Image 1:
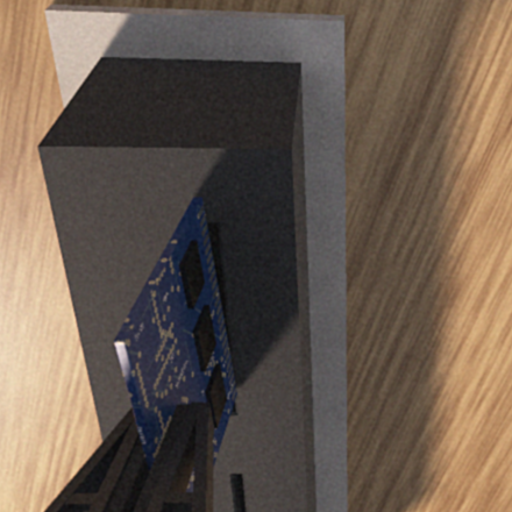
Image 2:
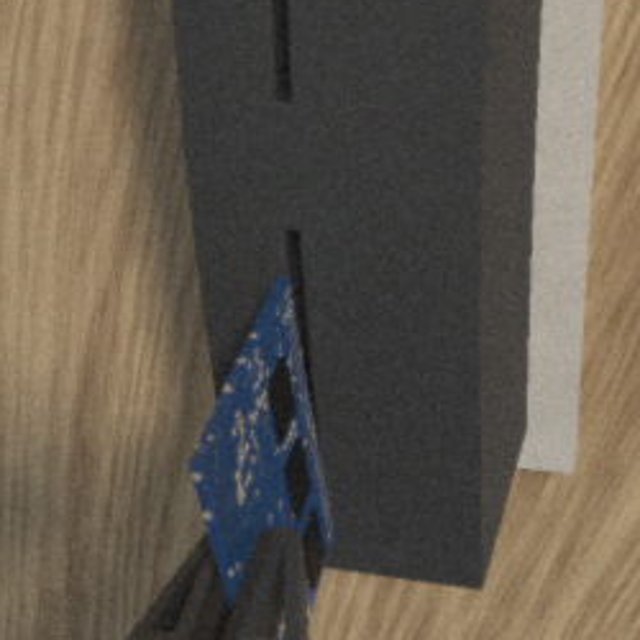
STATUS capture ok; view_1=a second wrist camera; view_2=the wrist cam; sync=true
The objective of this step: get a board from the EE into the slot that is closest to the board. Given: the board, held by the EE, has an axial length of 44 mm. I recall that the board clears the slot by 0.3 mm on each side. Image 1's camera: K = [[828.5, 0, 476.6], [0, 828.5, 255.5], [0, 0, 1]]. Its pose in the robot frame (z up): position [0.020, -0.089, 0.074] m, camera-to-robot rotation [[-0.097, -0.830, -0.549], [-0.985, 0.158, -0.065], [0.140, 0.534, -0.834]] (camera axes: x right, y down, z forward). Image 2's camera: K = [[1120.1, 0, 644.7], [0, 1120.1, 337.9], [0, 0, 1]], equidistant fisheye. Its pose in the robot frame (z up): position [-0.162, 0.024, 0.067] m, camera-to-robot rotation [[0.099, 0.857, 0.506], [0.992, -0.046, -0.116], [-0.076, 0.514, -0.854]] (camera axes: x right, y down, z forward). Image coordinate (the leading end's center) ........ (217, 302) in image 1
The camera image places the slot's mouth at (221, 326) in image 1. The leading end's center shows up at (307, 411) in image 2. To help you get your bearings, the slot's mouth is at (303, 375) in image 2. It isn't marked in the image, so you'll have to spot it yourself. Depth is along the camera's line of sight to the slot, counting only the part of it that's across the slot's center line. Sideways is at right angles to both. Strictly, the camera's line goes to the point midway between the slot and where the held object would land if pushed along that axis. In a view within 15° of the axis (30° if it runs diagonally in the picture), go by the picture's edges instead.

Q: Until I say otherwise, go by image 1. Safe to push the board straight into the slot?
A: Not yet. Tilt the board's tail end 6° right, pivoting on its leading end. Turn it 4° clockwise, as seen from its tail end. Shift the board 1.8 mm right and 6.2 mm farther from the camera. Then guide it straight in.
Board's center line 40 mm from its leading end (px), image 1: (158, 446)
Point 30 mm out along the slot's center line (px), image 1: (201, 430)
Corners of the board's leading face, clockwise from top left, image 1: (193, 198), (202, 198), (237, 391), (229, 391)
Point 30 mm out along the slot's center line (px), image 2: (231, 499)
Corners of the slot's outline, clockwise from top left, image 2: (283, 231), (297, 232), (323, 498), (310, 497)
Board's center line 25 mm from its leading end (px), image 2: (269, 518)
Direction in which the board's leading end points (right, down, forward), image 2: [-0.03, -0.53, 0.85]
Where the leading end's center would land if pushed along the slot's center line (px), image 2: (308, 410)
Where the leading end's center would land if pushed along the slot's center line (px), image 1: (217, 300)
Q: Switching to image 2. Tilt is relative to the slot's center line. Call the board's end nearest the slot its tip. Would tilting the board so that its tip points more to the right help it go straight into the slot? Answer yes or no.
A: yes
